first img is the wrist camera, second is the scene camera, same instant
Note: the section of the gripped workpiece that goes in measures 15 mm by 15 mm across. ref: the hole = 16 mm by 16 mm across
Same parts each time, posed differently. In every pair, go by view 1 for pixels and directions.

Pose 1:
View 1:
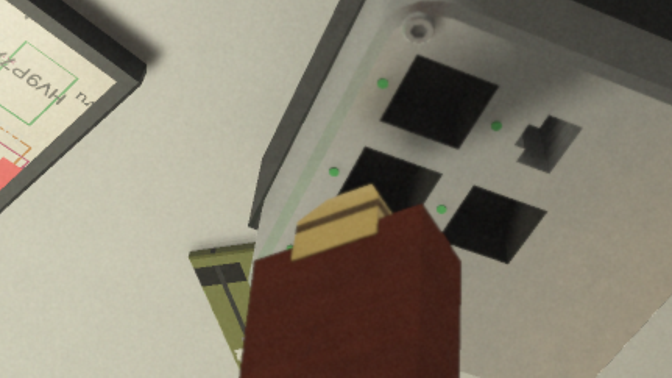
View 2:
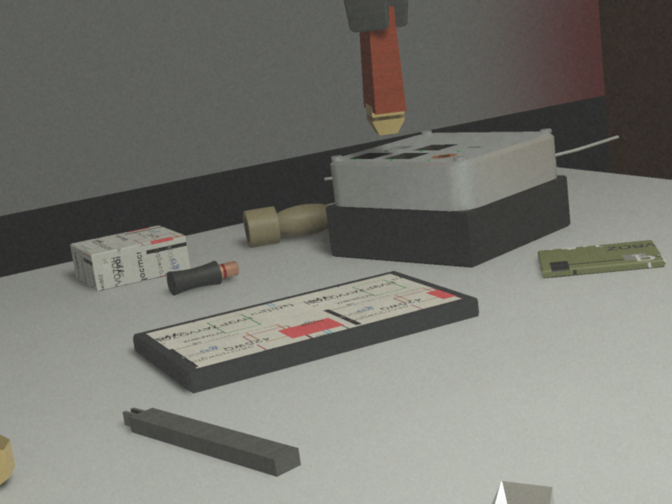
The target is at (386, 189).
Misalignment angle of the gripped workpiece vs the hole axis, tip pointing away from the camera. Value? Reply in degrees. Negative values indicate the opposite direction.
-2
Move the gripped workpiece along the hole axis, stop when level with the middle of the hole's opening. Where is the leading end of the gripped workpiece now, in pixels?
(363, 160)

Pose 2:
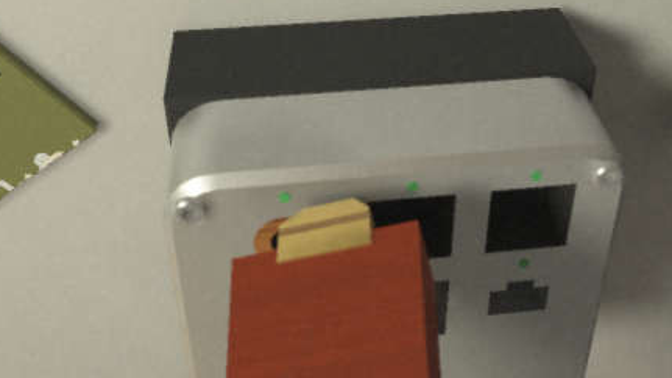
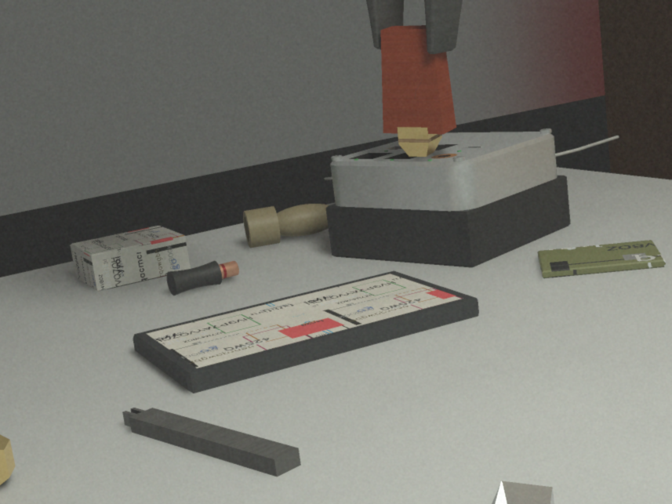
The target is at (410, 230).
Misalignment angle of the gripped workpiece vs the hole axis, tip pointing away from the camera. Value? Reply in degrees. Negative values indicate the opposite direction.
+3
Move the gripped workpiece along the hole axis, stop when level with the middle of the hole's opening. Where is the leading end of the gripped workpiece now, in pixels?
(333, 213)

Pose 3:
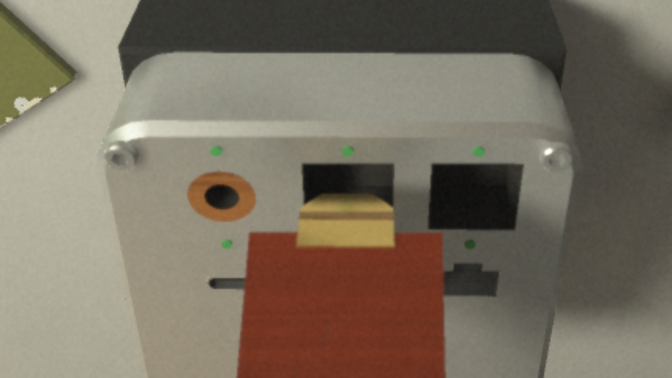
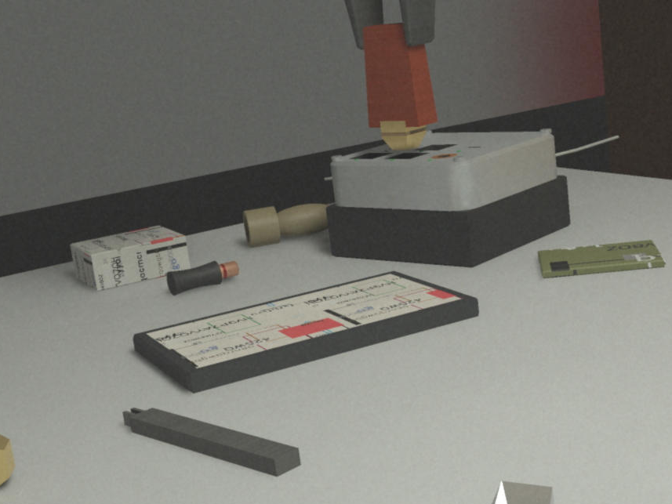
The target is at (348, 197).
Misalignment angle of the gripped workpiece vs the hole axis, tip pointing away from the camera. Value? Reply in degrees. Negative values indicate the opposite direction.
0
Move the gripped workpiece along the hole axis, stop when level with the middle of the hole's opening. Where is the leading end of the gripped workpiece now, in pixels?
(348, 197)

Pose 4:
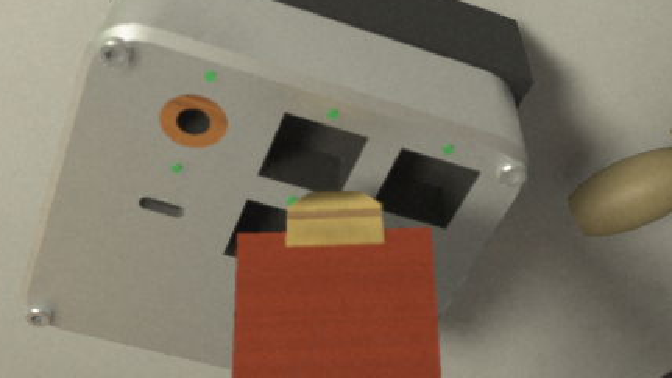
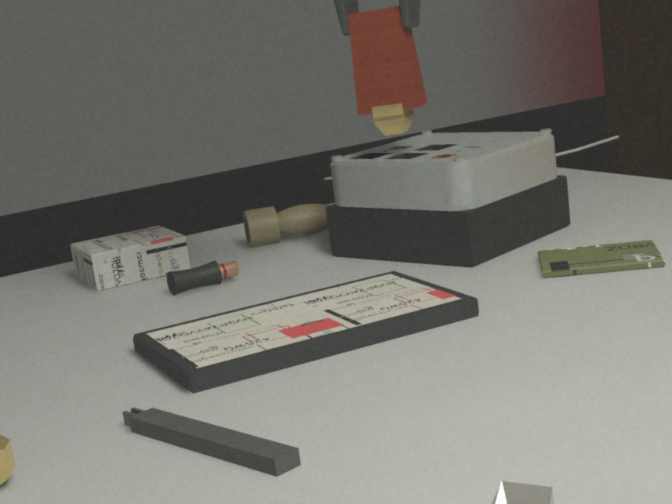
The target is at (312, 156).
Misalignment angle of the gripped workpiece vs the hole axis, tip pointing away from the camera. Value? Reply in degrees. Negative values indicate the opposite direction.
-1
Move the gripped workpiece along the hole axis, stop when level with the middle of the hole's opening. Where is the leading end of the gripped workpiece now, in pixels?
(337, 166)
